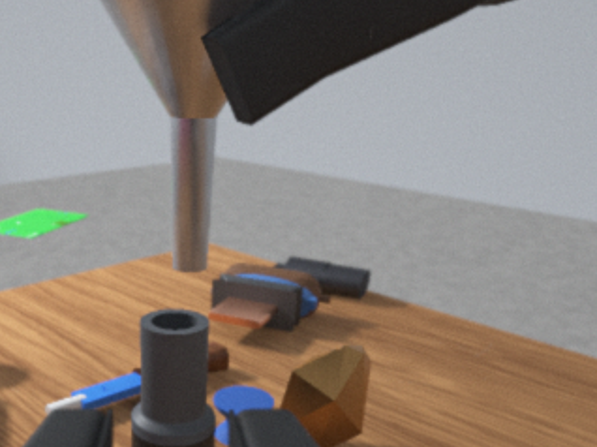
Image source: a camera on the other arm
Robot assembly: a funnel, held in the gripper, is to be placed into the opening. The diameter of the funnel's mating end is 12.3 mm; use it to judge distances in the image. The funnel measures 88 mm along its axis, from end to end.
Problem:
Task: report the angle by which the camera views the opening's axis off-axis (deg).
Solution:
68°

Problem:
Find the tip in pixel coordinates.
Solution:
(189, 267)

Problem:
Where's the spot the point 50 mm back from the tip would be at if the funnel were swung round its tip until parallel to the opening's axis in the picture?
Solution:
(194, 71)

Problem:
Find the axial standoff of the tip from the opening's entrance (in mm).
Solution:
15 mm

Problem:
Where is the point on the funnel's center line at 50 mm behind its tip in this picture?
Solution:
(194, 71)

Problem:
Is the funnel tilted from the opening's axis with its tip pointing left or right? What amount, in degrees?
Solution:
0°

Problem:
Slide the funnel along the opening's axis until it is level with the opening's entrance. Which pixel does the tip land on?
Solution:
(188, 317)

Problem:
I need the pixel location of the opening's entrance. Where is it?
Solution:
(174, 321)

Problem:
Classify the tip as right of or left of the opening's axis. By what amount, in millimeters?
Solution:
right, 4 mm

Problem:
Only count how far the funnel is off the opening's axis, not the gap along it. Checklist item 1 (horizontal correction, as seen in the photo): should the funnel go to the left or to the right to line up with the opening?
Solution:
Left

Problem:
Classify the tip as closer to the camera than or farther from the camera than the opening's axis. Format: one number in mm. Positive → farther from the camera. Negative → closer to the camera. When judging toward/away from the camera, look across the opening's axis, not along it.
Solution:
+3

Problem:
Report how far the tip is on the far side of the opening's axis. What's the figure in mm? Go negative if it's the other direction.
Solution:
+3

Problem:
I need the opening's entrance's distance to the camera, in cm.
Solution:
19.4 cm

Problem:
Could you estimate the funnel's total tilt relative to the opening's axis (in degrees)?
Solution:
0°
